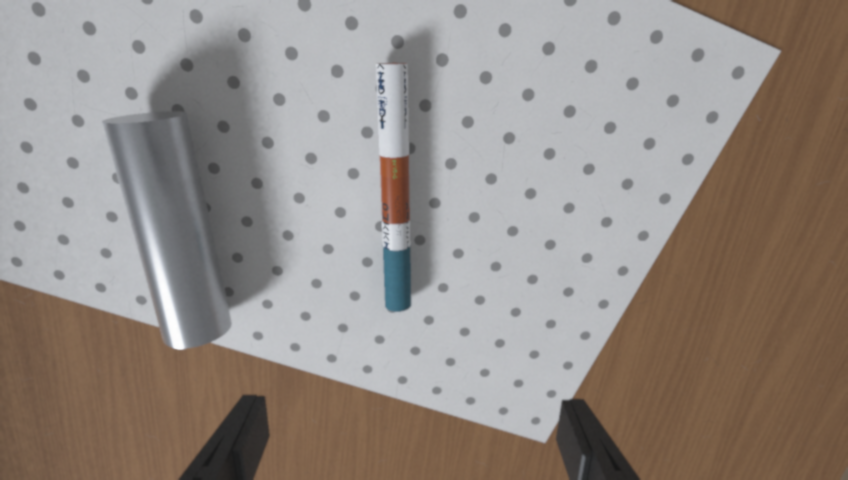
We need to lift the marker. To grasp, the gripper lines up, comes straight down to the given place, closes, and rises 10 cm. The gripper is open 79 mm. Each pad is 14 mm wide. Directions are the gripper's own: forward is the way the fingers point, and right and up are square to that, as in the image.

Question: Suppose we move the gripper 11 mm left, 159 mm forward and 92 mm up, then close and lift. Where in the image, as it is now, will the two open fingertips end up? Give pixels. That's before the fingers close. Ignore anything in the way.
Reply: (317, 42) and (476, 46)

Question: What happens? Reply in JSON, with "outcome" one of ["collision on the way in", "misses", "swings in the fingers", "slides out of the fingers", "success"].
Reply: {"outcome": "misses"}

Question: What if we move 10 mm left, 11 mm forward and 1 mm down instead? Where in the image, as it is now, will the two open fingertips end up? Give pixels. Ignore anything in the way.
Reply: (244, 390) and (514, 393)
